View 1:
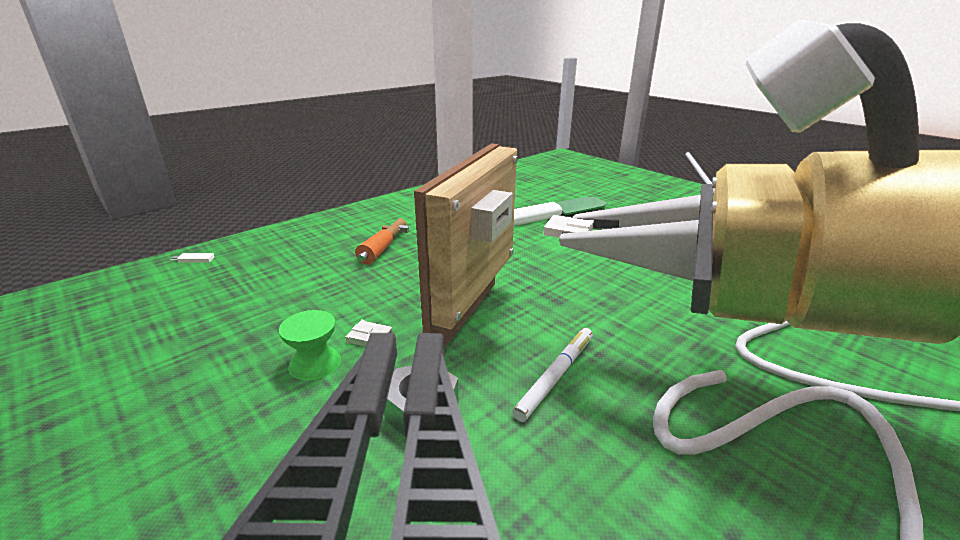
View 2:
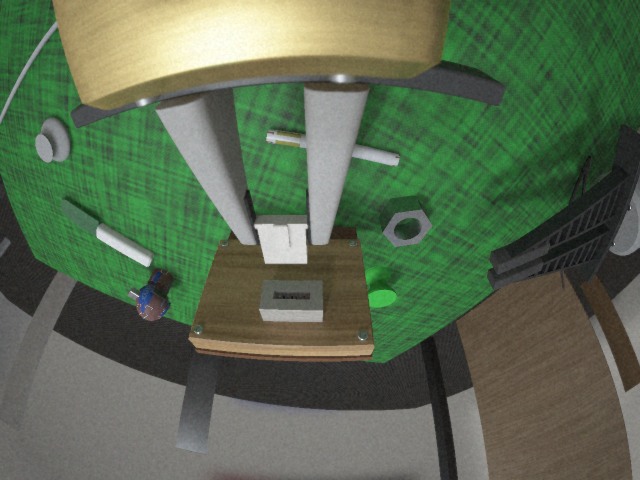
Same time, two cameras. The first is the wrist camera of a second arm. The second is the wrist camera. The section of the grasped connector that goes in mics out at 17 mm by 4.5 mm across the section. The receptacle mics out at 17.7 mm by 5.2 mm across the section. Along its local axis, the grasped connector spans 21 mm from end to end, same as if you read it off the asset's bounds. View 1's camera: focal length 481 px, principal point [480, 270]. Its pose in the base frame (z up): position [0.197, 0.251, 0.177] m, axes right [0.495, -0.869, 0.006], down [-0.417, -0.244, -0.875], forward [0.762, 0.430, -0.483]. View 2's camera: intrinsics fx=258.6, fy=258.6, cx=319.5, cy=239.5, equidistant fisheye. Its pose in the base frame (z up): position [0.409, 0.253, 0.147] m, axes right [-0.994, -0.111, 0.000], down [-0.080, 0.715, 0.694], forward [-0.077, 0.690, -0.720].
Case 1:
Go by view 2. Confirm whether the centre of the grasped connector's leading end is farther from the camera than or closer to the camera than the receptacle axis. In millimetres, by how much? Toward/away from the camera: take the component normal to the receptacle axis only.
0 mm
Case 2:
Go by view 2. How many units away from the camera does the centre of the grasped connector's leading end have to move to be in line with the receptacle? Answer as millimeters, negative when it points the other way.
0
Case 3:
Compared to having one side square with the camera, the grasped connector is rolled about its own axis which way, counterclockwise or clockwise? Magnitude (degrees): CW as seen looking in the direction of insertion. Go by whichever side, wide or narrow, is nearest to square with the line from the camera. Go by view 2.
11° clockwise
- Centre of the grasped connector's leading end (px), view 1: [548, 224]
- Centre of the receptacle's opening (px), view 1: [502, 216]
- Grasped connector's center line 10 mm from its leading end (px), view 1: [567, 227]
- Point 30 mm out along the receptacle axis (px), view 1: [557, 226]
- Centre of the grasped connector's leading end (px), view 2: [286, 259]
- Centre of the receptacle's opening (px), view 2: [291, 294]
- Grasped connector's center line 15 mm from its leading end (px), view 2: [282, 232]
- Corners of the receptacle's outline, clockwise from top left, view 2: [274, 289], [310, 290], [309, 299], [273, 298]
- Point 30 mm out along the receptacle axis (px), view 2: [285, 251]
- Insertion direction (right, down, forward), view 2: [0.00, 0.72, 0.69]
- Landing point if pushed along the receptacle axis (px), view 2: [291, 294]
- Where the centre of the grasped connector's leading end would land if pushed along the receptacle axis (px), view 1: [502, 216]
